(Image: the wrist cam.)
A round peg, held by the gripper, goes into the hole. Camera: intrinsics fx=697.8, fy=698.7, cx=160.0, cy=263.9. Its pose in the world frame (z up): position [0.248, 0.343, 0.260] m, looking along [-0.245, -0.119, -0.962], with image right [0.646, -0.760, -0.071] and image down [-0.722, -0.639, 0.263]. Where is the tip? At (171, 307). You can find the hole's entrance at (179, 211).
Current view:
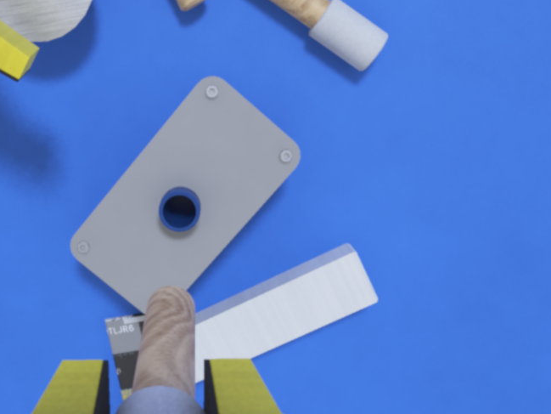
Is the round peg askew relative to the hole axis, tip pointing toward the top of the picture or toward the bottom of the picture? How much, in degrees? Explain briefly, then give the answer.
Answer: Tip at (171, 307)
30 mm back along its center line: (166, 365)
If it were straight, that would be at (162, 357)
The difference has a component of 7.9 px toward the bottom of the picture
At about 4.85 px/mm, that's 7.9 / 4.85 = 1.6 mm
Its rear end leans asin(1.6 / 30) = 3° that way, so its tip points toward the top of the picture
So: up, 3 degrees
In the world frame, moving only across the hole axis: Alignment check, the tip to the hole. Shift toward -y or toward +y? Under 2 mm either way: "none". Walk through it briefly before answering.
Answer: Move to the right ≈ -1.9 mm, along [0.65, -0.76, 0.00]
Move toward the bottom of the picture ≈ -6.1 mm, along [-0.76, -0.65, 0.00]
y: -1.9 × -0.76 + -6.1 × -0.65 = 5.4 mm
So: +y
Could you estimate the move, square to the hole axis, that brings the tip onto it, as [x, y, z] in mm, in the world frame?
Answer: [3.4, 5.4, 0.0]
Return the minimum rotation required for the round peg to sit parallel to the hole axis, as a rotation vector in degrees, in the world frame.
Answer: [-3, 1, 0]
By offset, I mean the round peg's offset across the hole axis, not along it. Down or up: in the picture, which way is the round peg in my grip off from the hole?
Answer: down
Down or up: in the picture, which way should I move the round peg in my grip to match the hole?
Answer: up
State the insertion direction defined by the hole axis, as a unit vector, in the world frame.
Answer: [0.00, 0.00, -1.00]
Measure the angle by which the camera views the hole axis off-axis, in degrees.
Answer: 11 degrees
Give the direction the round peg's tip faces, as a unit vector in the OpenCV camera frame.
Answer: [0.05, -0.32, 0.95]
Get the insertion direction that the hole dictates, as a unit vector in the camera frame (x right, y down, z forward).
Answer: [0.07, -0.26, 0.96]
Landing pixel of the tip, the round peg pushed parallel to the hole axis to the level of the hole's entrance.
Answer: (184, 228)
